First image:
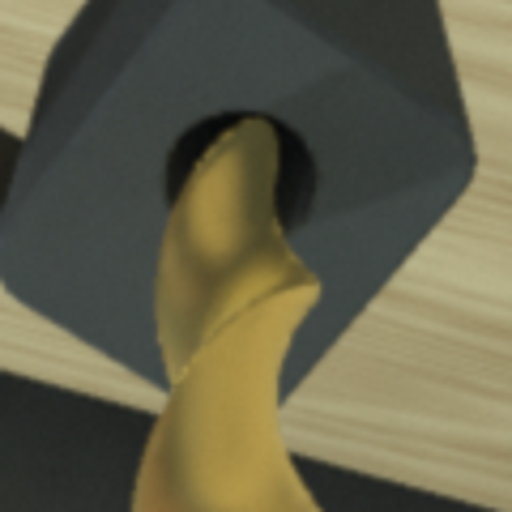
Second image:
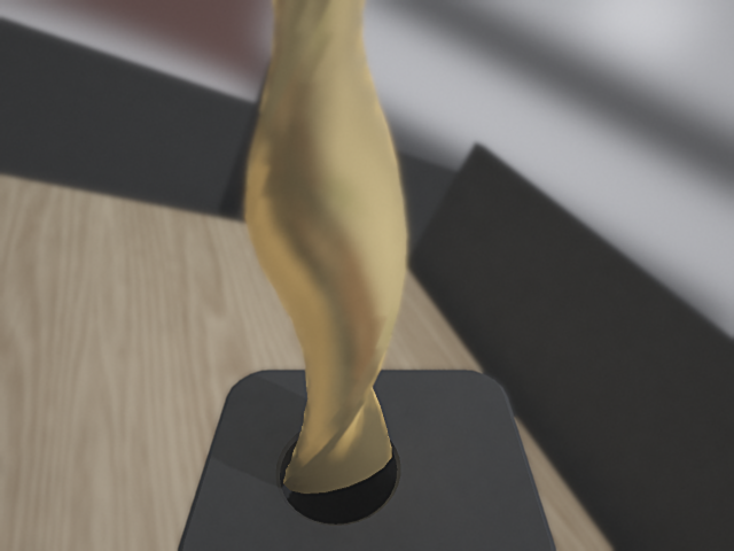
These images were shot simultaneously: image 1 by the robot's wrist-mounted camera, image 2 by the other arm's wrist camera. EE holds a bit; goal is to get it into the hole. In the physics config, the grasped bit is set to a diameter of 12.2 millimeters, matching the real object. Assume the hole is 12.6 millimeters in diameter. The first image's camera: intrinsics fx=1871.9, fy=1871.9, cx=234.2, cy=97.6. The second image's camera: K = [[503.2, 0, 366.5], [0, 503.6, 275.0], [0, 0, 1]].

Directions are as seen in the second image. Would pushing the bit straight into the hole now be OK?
Yes. It's lined up and straight, so slide it straight in.
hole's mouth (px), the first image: (241, 181)
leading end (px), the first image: (240, 183)
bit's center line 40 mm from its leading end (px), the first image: (234, 459)
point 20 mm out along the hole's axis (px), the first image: (238, 300)
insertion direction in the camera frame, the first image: [0.01, -0.39, 0.92]
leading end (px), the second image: (339, 465)
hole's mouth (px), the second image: (338, 466)
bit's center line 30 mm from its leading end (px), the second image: (327, 208)
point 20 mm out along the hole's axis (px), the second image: (331, 316)
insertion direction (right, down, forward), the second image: [0.00, 0.84, 0.54]
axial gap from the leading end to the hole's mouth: 0.2 mm
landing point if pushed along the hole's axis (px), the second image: (339, 466)
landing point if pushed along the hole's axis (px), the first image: (240, 182)
